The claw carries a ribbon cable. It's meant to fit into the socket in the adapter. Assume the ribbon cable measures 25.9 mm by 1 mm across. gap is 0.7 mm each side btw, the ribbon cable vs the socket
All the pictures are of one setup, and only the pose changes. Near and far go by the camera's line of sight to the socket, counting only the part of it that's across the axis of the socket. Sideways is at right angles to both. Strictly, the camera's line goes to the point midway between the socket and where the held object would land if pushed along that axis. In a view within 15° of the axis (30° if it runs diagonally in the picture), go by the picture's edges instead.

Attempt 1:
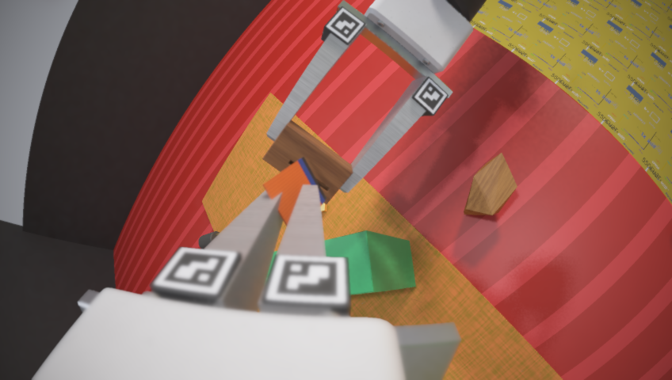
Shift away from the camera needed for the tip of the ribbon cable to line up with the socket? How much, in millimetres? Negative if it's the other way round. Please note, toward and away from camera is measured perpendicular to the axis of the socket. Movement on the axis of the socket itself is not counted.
2
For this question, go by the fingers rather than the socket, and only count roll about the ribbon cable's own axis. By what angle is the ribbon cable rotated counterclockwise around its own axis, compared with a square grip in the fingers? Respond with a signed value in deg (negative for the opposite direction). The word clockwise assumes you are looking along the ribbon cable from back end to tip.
30
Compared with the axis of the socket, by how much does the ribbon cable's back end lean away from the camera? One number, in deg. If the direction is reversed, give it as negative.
0

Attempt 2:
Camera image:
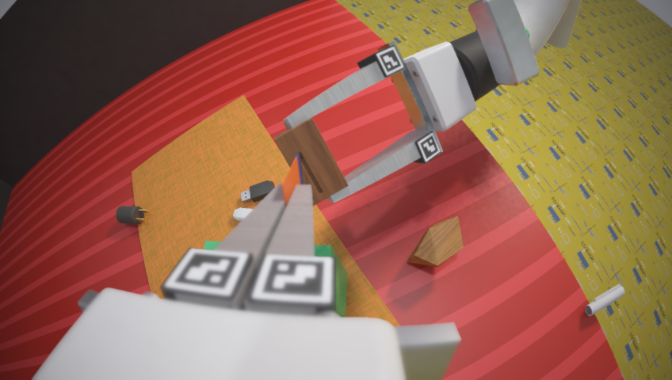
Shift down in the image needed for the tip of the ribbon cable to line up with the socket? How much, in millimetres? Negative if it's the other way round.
1
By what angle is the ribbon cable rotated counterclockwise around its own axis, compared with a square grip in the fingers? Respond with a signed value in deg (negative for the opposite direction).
7
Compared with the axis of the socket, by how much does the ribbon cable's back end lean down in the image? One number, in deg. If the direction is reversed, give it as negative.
7

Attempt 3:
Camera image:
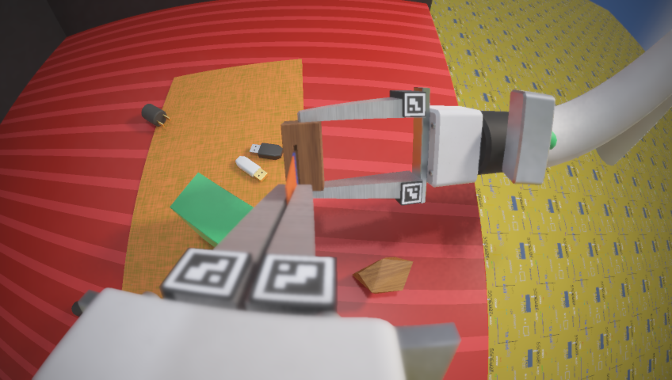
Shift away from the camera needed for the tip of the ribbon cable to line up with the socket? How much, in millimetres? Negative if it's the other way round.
6
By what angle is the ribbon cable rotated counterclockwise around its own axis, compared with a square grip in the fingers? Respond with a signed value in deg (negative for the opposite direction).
5

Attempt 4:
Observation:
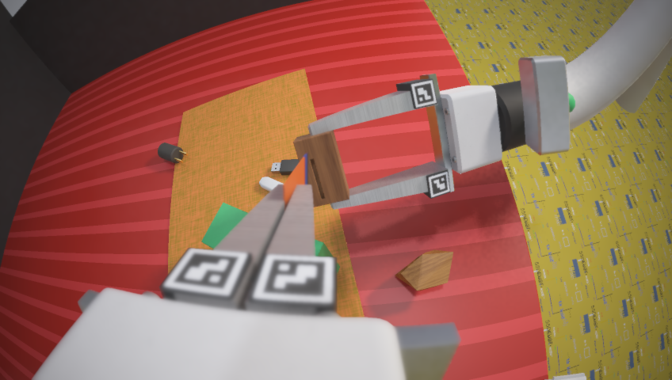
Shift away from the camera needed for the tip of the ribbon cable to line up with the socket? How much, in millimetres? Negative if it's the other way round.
9
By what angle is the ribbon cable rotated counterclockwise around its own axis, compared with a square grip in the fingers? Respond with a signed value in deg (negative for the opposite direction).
0
